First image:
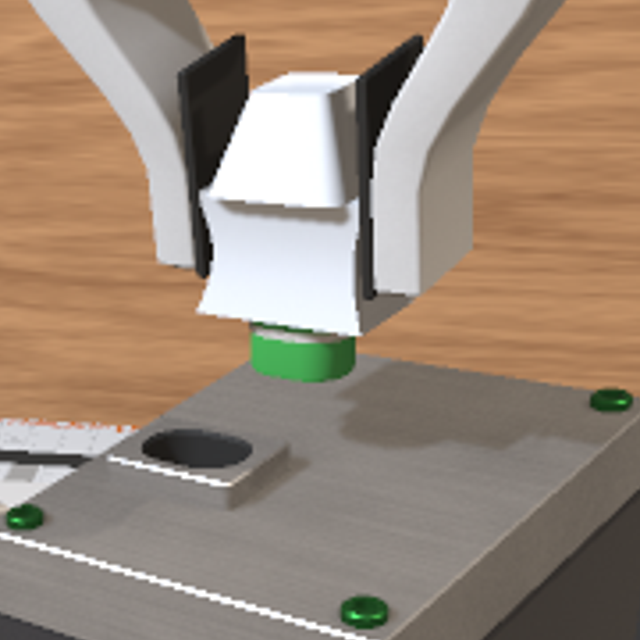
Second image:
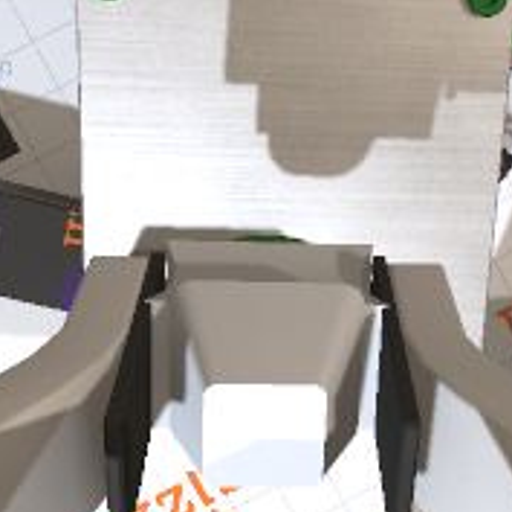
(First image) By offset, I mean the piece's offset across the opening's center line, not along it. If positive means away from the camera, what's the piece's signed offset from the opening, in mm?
+5.1 mm

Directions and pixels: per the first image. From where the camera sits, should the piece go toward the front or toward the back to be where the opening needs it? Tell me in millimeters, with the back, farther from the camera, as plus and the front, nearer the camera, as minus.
-5.1 mm

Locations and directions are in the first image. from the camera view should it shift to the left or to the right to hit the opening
to the left

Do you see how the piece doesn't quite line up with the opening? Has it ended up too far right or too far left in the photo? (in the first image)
It's ended up too far right.
